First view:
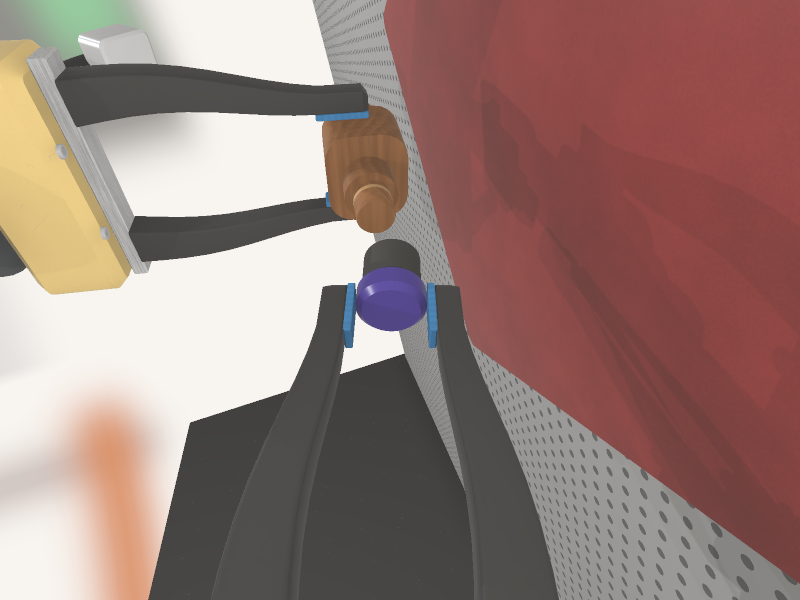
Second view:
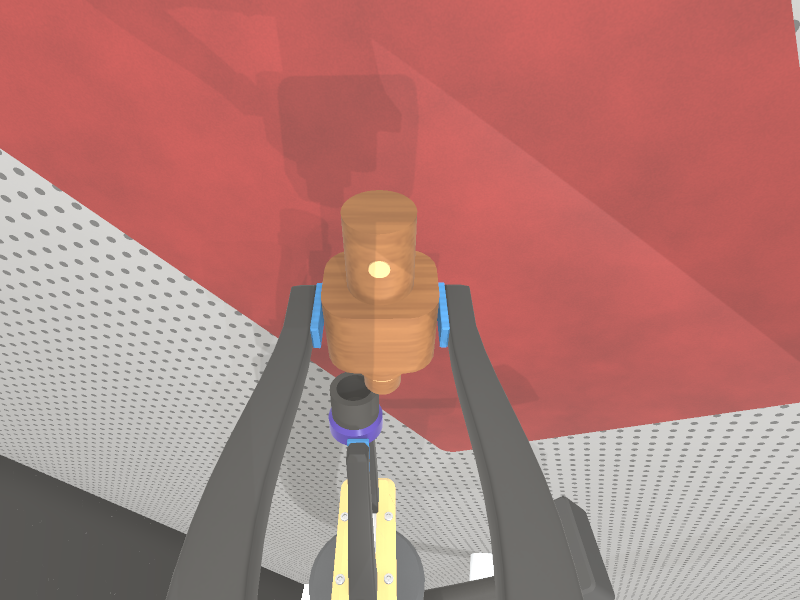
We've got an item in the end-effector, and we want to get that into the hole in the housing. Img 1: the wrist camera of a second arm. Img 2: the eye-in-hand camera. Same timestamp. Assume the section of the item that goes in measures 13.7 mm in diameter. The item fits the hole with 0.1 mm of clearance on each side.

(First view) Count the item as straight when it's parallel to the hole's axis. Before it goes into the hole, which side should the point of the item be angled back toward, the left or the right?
It should be angled back toward the left.
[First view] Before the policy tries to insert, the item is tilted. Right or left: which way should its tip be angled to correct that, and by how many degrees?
Left, 9 degrees
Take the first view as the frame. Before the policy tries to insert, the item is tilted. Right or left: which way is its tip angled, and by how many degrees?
Right, 9 degrees
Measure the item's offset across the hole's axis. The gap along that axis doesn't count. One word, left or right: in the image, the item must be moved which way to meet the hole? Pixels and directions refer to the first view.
right
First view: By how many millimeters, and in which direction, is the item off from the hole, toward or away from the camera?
11.0 mm toward the camera
